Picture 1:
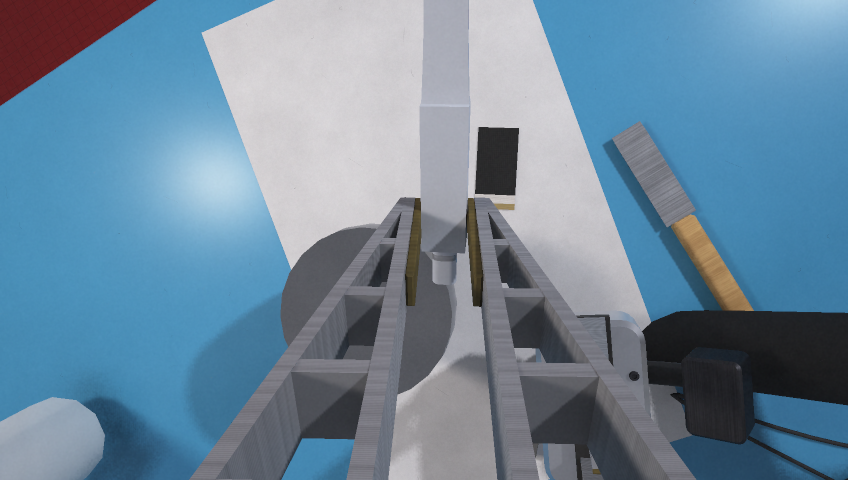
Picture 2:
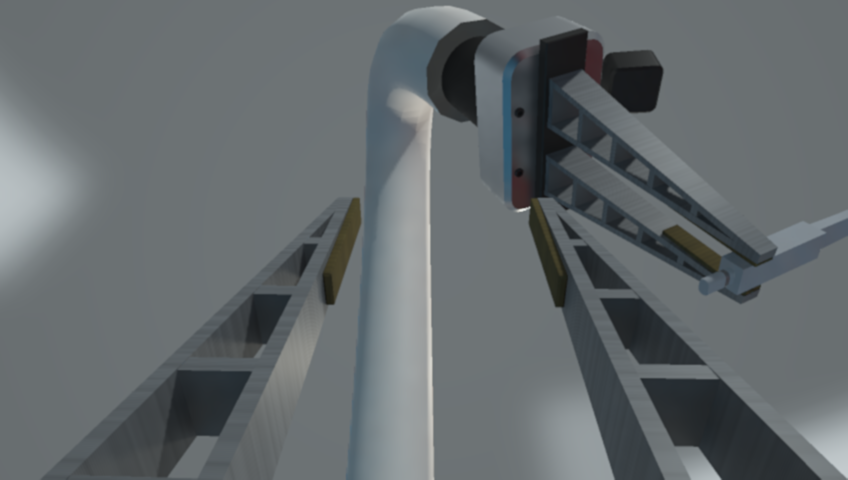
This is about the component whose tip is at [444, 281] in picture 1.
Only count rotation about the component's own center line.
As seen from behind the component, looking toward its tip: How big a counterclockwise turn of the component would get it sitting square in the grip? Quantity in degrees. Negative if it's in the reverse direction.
5

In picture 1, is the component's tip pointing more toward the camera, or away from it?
away

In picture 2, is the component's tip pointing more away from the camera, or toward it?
toward
